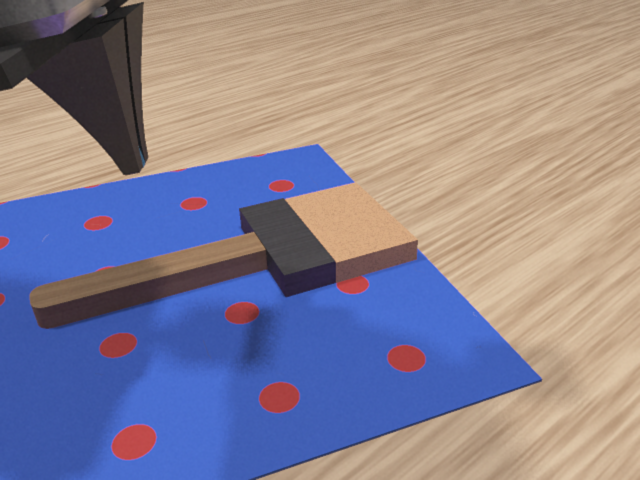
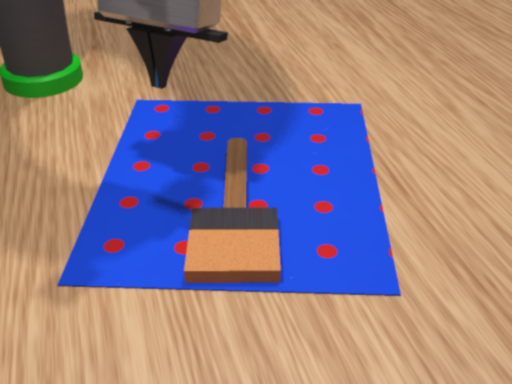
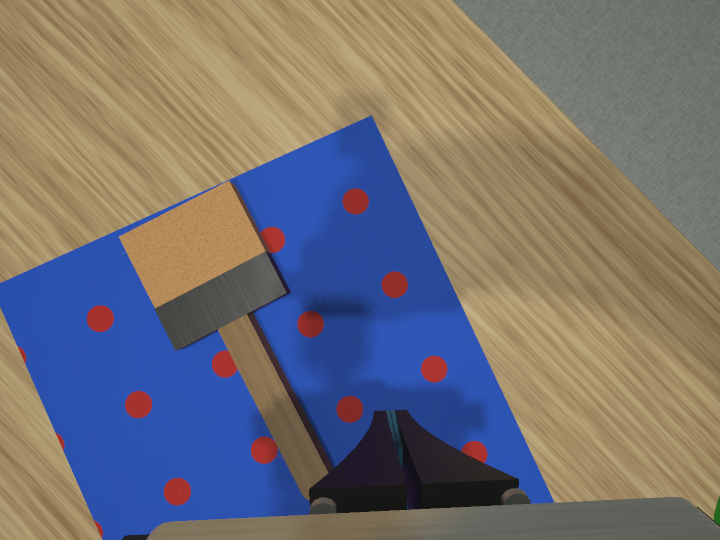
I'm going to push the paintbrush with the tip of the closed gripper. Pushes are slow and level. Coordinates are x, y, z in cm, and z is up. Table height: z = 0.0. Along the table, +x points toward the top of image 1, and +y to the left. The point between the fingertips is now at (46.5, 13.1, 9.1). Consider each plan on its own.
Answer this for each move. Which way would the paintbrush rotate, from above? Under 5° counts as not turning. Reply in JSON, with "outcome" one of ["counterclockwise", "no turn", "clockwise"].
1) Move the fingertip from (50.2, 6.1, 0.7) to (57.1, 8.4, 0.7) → {"outcome": "counterclockwise"}
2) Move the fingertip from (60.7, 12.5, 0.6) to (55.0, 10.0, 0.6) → {"outcome": "no turn"}
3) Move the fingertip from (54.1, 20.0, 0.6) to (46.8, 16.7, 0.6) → {"outcome": "counterclockwise"}
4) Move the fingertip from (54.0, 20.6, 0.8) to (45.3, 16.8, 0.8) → {"outcome": "counterclockwise"}
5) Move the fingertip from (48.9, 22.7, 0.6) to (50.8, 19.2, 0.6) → {"outcome": "no turn"}
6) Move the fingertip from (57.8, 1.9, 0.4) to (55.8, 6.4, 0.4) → {"outcome": "no turn"}
